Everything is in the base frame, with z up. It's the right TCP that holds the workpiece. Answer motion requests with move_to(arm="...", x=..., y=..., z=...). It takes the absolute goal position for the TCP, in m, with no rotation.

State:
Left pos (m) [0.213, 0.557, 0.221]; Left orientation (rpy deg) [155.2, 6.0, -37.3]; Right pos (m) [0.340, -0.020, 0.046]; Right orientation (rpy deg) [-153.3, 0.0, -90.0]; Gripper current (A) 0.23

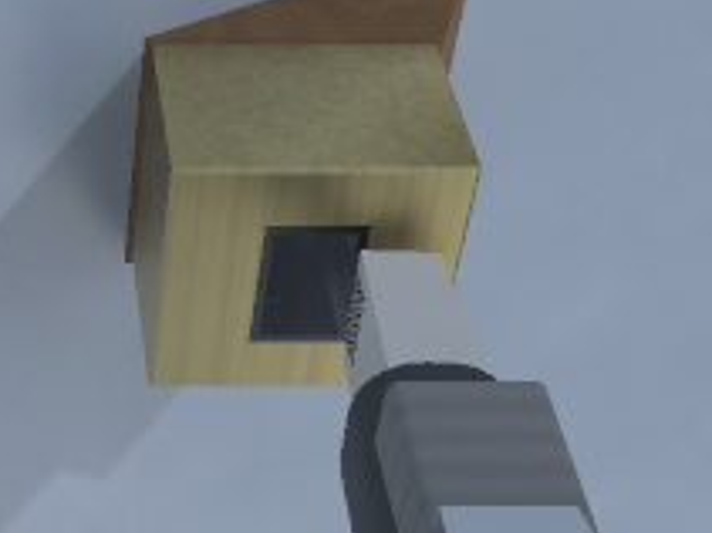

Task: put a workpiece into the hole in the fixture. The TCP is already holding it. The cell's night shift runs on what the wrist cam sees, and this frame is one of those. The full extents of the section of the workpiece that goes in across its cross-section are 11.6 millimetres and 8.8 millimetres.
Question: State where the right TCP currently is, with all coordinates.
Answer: [0.340, -0.020, 0.046]

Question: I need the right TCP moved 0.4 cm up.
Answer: move_to(arm="right", x=0.340, y=-0.020, z=0.050)

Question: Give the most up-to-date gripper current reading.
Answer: 0.23 A
